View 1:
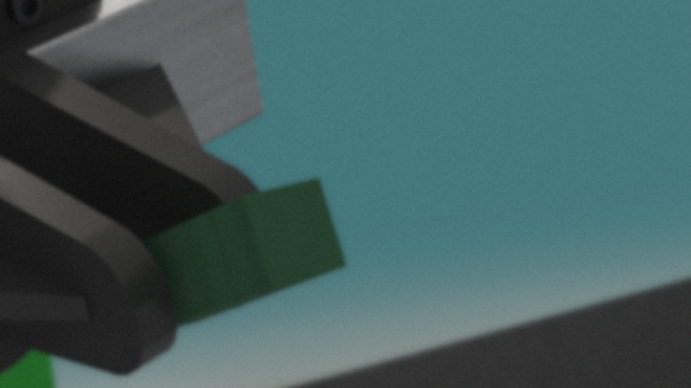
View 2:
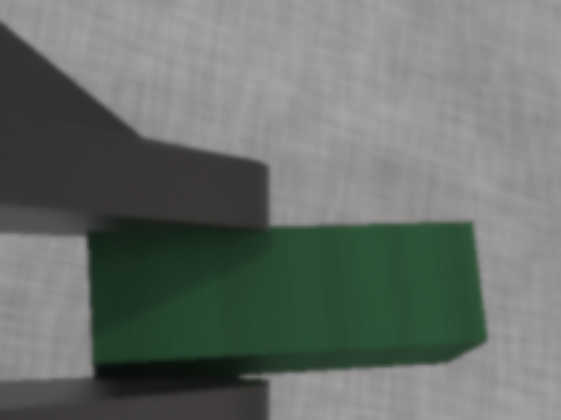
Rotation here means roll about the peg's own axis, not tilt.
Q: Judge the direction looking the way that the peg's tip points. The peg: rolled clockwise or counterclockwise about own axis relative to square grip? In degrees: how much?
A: Counterclockwise, 13°
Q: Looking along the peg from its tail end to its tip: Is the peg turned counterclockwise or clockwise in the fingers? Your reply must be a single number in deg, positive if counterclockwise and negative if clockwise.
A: 13
